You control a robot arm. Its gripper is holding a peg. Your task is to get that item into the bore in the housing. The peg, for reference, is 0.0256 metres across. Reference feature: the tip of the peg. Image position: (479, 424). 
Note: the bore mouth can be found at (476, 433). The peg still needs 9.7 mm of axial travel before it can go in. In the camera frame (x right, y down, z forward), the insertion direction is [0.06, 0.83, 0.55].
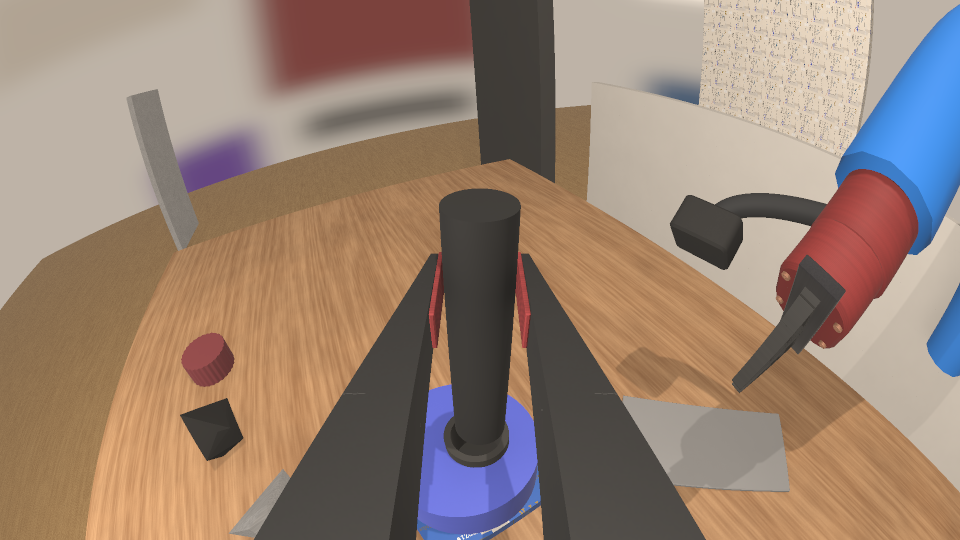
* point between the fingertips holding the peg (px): (479, 267)
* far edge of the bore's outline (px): (473, 413)
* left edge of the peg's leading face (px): (455, 426)
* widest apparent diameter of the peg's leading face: 50 px
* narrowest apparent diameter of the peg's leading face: 40 px
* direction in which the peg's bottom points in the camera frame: [0.00, 0.83, 0.55]
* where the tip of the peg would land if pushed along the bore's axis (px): (481, 433)
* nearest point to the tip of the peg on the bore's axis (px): (474, 424)
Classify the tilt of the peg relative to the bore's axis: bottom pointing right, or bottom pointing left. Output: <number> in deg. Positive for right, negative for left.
-4
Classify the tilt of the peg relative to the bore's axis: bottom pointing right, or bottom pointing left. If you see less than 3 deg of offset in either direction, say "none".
left
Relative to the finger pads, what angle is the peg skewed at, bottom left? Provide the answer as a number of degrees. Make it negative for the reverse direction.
0
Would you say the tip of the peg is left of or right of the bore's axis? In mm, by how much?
right, 3 mm
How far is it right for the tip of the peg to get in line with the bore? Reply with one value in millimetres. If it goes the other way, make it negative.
-3
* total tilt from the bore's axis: 4 deg
